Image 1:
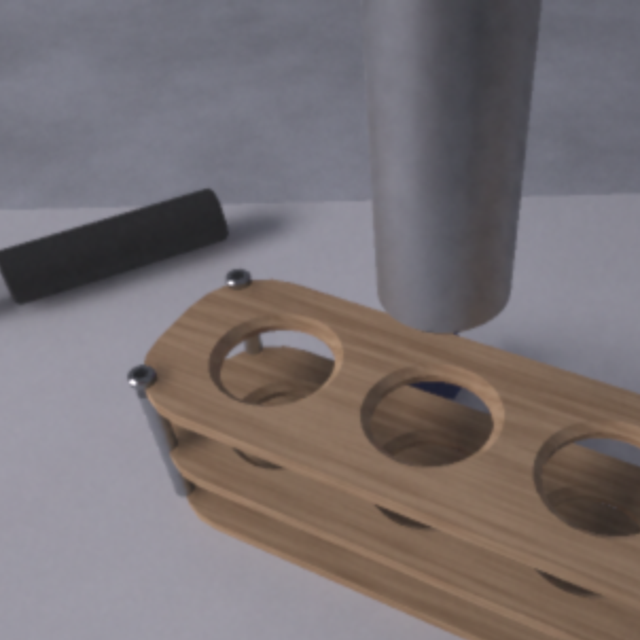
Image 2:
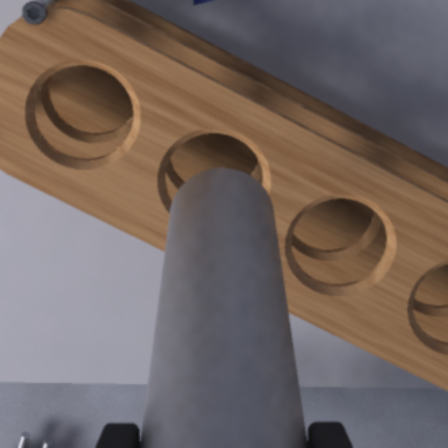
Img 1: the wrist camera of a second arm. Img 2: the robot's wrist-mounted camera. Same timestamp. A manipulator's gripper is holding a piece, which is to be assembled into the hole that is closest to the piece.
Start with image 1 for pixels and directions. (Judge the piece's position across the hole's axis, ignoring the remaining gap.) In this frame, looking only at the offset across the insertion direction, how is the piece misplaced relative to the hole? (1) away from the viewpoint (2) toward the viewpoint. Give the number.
1
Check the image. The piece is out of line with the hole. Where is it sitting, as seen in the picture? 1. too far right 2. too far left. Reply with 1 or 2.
1
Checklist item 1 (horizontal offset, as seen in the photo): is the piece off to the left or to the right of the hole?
Right
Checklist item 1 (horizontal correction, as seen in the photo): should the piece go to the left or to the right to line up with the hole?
Left
